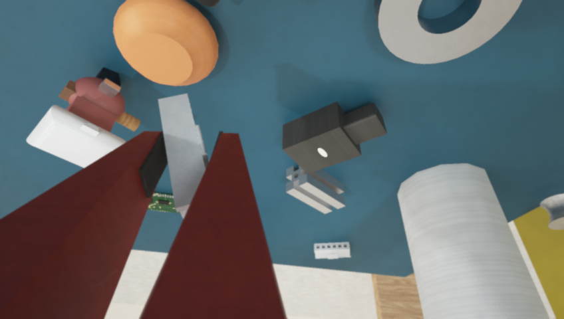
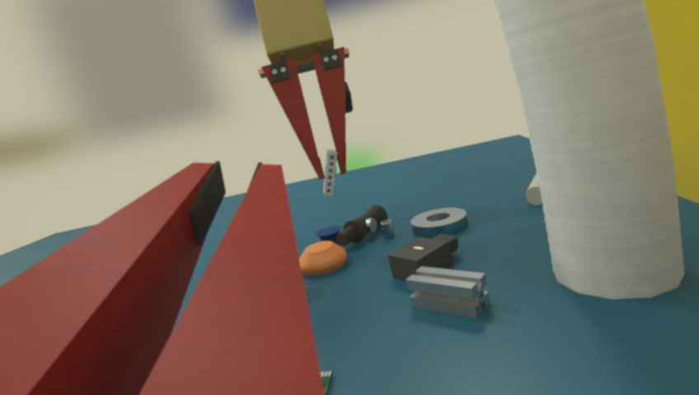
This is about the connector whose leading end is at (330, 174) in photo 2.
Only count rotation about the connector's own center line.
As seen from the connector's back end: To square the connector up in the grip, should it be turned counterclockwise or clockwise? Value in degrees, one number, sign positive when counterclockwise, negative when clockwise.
-20
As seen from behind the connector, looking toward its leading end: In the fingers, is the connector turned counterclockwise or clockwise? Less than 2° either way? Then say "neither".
Counterclockwise
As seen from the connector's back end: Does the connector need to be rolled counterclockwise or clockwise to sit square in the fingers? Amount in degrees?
Clockwise, 20°
